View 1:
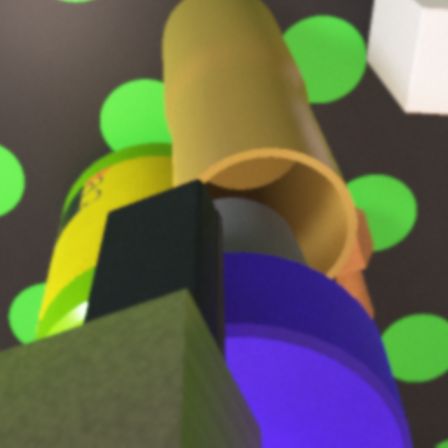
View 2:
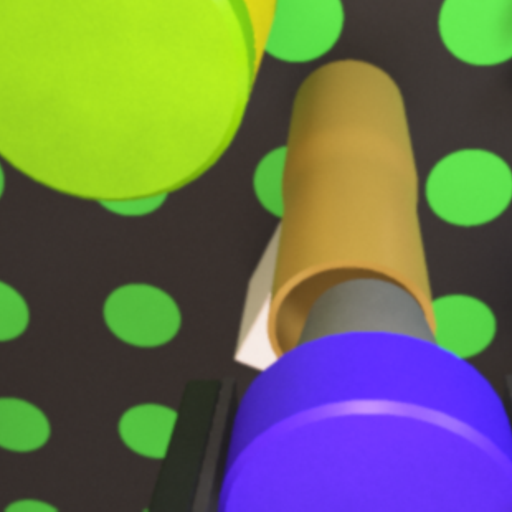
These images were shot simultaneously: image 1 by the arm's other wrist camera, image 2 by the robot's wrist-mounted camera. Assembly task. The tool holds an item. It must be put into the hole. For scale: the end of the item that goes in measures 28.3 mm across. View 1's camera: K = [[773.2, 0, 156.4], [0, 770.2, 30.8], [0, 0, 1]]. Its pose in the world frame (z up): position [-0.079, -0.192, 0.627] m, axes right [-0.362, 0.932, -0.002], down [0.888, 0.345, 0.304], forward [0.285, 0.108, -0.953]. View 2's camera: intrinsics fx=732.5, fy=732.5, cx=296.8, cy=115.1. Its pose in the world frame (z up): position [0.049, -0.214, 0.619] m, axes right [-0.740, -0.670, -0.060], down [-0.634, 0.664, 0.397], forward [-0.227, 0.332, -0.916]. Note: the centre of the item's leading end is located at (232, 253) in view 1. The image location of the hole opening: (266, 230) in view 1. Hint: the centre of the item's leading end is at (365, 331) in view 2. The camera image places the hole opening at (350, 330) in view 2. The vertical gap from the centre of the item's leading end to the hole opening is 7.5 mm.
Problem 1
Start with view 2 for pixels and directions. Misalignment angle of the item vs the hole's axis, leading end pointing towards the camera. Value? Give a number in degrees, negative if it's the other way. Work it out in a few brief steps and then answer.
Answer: If it were straight, the item would be seen about 40° from end-on
It's seen about 36° from end-on
Its rear end leans 40 - 36 = 4° towards the camera, so its leading end points away from the camera
So: -4

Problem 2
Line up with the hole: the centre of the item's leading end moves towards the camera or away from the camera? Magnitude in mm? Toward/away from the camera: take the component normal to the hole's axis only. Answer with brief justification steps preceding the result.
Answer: View 2: leading end at (365, 331), hole at (350, 330)
View 1: leading end at (232, 253), hole at (266, 230)
Let g be the gap along the axis, d the offset away from view 2's camera, and s the offset to the right in view 2
s ≈ 2.8 mm
In view 2 it looks 0.2 mm out along the axis: 0.64 g + 0.77 d - 0.01 s = 0.2
In view 1 it looks -6.4 mm across the axis (right is positive): 0.99 d - 0.17 s = -6.4
Solving: g = 7.6 mm, d = -6.0 mm
So: 6.0 mm away
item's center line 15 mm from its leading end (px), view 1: (235, 314)
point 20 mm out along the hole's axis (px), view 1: (283, 301)
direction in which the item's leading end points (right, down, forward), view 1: [0.07, -0.33, 0.94]
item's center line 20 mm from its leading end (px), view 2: (368, 411)
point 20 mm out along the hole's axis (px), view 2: (351, 410)
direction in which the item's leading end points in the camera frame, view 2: [0.07, -0.33, 0.94]
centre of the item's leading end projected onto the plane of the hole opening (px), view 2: (364, 304)
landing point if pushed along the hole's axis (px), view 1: (229, 229)
